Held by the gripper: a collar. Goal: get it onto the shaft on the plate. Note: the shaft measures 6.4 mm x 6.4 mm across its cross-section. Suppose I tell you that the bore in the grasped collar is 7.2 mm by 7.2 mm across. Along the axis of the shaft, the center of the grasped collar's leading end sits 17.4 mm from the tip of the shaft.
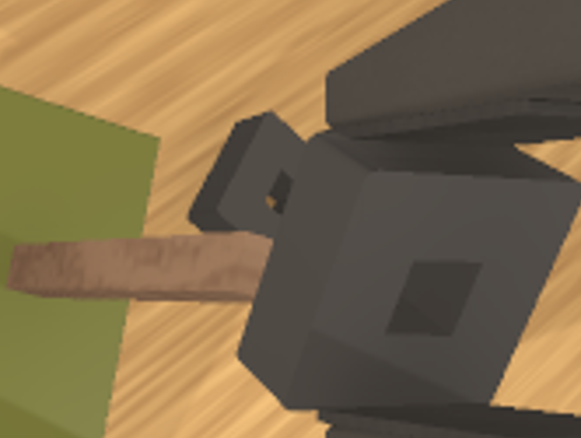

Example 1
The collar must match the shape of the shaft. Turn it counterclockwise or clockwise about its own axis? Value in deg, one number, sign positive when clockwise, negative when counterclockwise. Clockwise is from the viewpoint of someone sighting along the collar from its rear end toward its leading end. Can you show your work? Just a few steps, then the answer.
Across its leading end, its midline runs from [334, 360] to [417, 138]
Matched to the shaft, that would run from [312, 357] to [439, 143]
So it's rolled about 13° counterclockwise
Final answer: 13
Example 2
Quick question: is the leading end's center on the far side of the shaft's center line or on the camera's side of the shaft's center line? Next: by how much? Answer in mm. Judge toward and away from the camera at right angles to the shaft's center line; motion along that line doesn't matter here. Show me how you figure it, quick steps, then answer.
Leading end at [373, 254], shaft at [264, 268]
Gap along the axis ≈ 17.4 mm
Pushed straight on, it lands at [247, 257]
Its miss has a component of 17.6 px towards the camera
Scale that way ≈ 7.66 px/mm
Offset = 17.6 / 7.66 = 2.3 mm
Final answer: 2.3 mm to the camera's side
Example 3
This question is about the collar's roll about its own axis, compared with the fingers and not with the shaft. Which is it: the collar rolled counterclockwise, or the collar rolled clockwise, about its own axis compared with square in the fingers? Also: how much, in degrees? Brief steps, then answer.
Across its leading end, its midline runs from [334, 360] to [417, 138]
Square in the fingers, that would run from [336, 360] to [414, 138]
So it's rolled about 1° clockwise
Final answer: 1° clockwise
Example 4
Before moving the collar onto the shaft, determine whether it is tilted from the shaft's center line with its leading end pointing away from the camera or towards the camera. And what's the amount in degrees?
6° away
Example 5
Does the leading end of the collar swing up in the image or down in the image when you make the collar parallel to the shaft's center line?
down
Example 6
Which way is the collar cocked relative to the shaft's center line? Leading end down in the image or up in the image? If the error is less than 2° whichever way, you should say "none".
up
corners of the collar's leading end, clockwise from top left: [307, 130], [519, 145], [430, 360], [231, 359]
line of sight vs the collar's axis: 46°
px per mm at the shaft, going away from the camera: 7.6
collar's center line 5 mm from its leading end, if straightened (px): [417, 253]
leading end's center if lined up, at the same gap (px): [393, 266]
